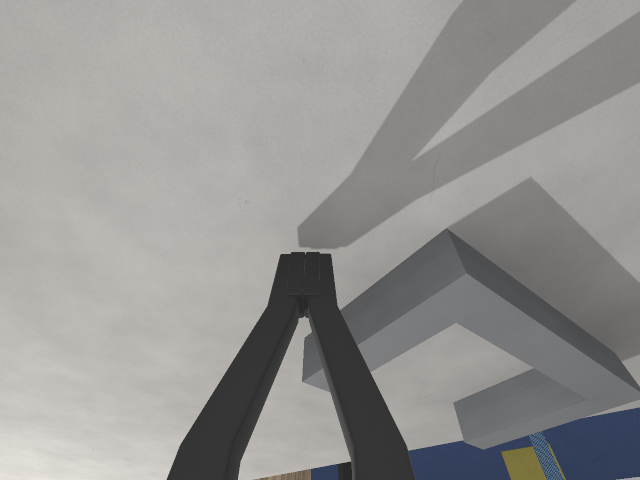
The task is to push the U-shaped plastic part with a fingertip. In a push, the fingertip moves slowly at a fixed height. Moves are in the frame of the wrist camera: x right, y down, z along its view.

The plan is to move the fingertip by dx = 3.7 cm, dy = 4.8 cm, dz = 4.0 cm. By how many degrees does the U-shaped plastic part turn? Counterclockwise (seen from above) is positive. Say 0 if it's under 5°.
12
